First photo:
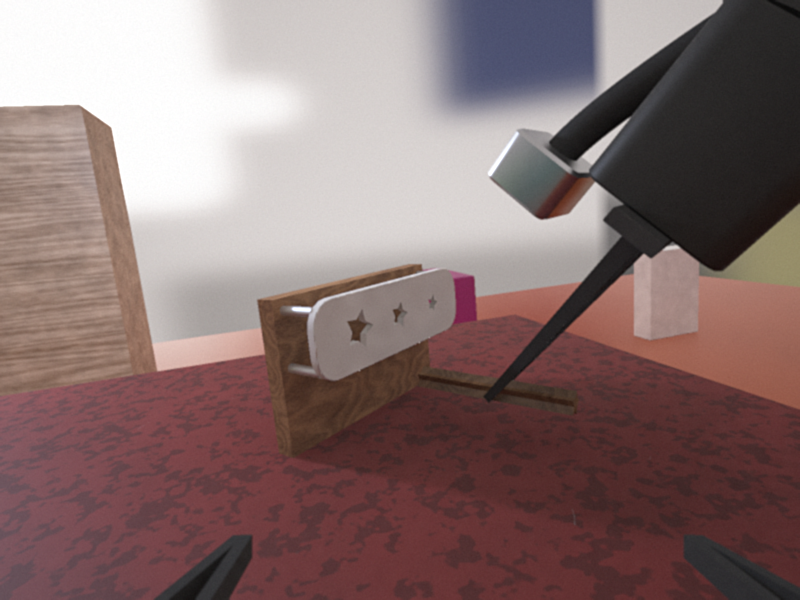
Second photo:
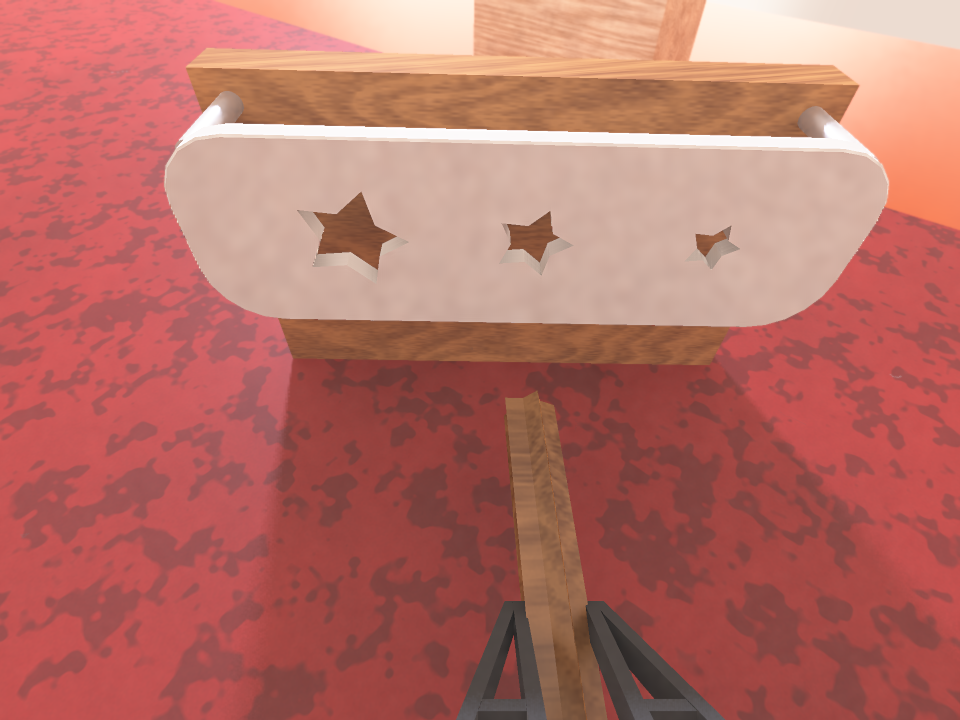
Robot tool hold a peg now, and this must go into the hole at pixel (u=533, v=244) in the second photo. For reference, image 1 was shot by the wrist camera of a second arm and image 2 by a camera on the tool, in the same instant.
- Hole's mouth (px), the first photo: (399, 315)
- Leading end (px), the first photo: (422, 377)
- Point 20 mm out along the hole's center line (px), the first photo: (428, 316)
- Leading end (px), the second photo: (526, 406)
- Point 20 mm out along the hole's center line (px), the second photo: (541, 313)
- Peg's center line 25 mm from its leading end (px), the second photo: (539, 507)
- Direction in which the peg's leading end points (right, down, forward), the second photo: [-0.05, -0.77, 0.64]
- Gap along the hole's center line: 11.7 mm
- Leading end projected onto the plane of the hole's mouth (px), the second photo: (523, 368)
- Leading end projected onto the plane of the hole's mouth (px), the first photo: (406, 374)
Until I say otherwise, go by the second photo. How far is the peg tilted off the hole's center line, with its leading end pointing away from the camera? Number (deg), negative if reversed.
-3
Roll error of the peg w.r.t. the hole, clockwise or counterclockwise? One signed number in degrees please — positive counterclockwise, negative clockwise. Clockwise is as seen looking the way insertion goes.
1
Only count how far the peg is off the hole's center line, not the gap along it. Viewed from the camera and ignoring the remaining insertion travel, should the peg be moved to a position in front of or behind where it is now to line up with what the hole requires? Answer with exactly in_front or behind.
in_front
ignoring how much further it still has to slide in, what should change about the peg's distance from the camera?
make it closer
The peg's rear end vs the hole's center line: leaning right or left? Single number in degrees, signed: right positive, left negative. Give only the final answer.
2
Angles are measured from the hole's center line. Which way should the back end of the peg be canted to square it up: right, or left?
It should be canted left.
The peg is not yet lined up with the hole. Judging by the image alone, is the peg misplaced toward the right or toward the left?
Toward the left
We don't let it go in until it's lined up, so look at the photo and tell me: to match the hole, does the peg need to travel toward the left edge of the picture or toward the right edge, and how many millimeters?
Toward the right edge, 4.5 mm
